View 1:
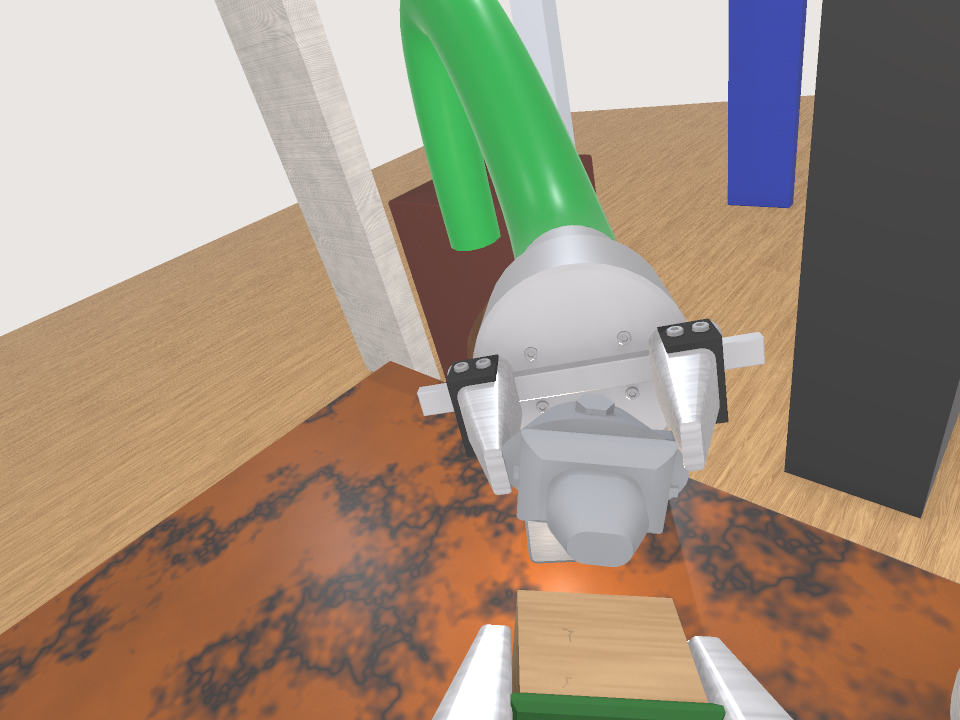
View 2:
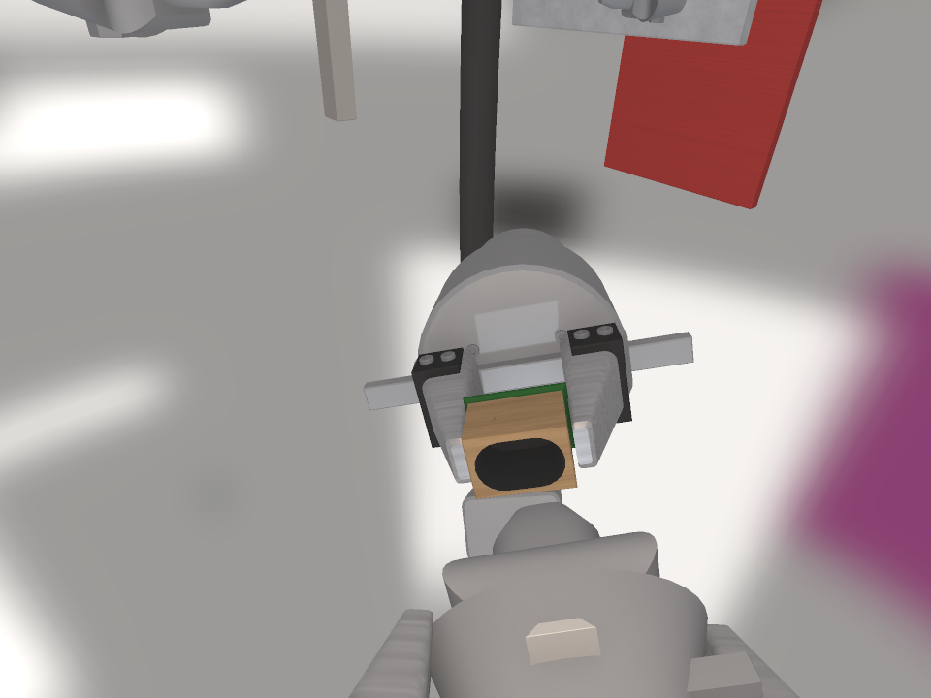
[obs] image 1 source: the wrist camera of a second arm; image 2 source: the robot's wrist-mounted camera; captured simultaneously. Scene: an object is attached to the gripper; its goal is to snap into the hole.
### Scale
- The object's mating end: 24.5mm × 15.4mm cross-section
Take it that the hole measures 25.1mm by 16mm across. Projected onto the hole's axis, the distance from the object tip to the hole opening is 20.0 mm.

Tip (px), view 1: [599, 549]
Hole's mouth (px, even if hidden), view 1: [588, 630]
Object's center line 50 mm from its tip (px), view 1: [589, 437]
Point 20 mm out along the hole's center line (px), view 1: [576, 557]
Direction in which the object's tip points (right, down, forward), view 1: [-0.12, 0.37, -0.92]
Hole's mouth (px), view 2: [519, 465]
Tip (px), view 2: [541, 519]
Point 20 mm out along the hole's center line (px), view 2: [519, 513]
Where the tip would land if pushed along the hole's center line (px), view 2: [539, 470]
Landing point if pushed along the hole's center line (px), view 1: [615, 622]
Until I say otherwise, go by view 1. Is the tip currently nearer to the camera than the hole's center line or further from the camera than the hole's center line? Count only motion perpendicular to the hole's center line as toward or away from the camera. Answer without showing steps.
Nearer
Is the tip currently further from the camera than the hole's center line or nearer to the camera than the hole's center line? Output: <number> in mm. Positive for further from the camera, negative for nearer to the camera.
-1.2
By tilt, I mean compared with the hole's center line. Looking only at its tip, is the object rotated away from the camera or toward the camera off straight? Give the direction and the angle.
Toward the camera, 2°
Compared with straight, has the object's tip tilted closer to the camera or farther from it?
Closer to the camera.
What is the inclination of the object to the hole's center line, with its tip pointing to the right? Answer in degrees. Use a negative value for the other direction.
-5
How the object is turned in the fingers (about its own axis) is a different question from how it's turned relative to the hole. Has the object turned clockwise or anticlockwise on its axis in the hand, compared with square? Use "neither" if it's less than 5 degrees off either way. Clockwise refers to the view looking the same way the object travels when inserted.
Anticlockwise
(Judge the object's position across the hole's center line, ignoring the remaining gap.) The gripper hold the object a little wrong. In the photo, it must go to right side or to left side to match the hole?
Left side
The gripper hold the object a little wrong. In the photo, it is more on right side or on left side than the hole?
Right side
